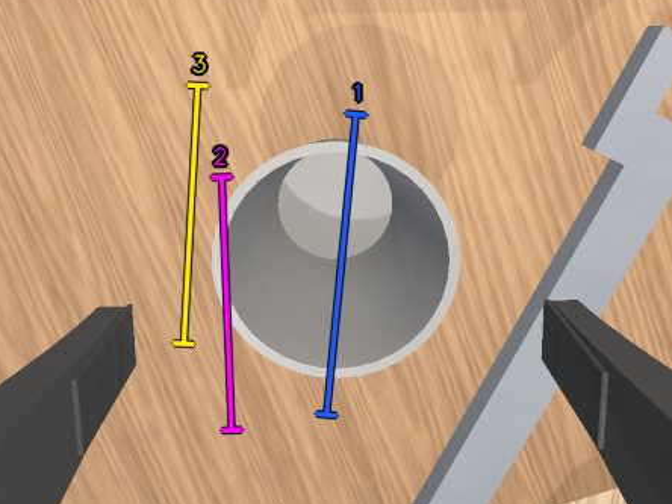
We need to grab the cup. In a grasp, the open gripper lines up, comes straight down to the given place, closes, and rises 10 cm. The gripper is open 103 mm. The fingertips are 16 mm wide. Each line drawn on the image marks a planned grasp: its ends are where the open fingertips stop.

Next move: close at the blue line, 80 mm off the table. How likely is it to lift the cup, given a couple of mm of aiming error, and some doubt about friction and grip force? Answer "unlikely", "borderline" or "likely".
unlikely
